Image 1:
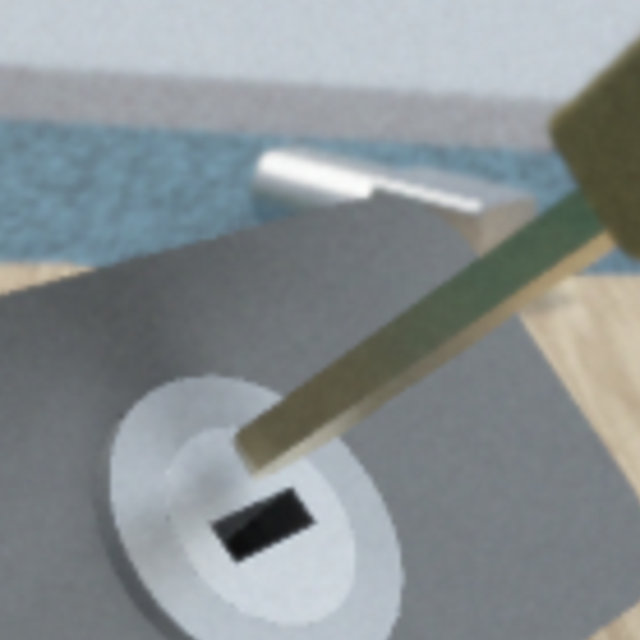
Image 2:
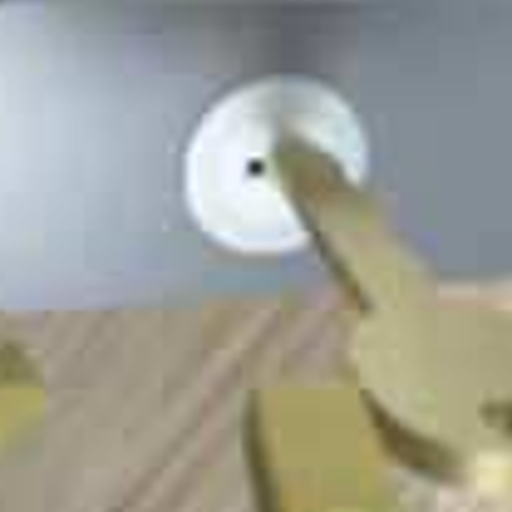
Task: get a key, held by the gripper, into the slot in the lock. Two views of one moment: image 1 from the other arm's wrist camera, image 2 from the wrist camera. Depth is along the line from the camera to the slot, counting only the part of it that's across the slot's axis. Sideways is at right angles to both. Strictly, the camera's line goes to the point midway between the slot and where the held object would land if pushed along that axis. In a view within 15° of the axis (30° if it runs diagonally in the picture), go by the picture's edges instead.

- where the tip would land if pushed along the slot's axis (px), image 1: (236, 474)
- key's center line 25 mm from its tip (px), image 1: (546, 254)
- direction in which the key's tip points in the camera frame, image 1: [-0.73, 0.43, 0.54]
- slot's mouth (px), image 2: (276, 167)
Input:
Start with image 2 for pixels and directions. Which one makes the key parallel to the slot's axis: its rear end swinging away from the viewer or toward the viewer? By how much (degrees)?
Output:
toward, 4.6°
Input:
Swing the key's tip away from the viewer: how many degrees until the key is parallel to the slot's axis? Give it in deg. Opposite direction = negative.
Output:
+4.6
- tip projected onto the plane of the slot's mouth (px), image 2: (282, 138)
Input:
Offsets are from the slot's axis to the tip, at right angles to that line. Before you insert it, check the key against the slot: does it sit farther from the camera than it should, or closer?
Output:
Closer
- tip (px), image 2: (288, 146)
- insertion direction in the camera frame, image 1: [-0.67, 0.48, 0.57]
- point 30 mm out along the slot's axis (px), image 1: (590, 256)
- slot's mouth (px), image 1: (264, 524)
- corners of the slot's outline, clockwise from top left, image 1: (207, 524), (291, 485), (317, 524), (234, 565)
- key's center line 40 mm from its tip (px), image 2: (466, 387)
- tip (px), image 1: (254, 458)
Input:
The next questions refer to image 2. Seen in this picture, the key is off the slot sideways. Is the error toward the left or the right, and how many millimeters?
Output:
Toward the right, 2.5 mm
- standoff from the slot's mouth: 0.20 cm
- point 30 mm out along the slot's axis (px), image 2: (382, 315)
